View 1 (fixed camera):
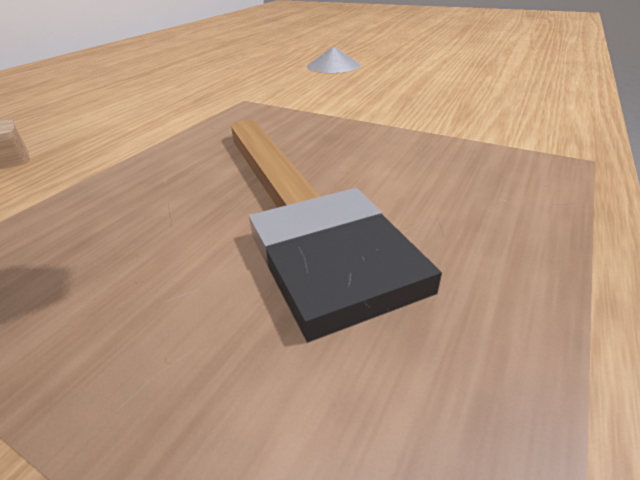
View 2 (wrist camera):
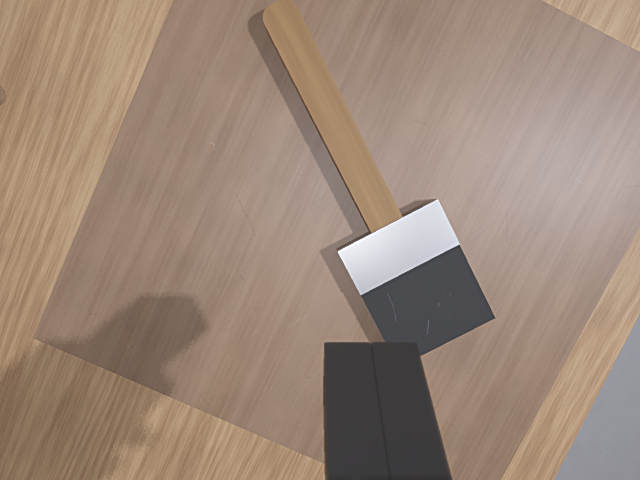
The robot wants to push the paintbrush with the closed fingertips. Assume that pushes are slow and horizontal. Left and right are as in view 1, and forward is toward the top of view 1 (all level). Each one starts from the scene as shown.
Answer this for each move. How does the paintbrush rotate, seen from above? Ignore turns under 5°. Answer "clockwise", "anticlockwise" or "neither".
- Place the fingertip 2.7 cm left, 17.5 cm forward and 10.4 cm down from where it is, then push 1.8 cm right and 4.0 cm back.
neither
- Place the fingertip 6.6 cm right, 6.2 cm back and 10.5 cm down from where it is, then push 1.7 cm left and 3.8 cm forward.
neither
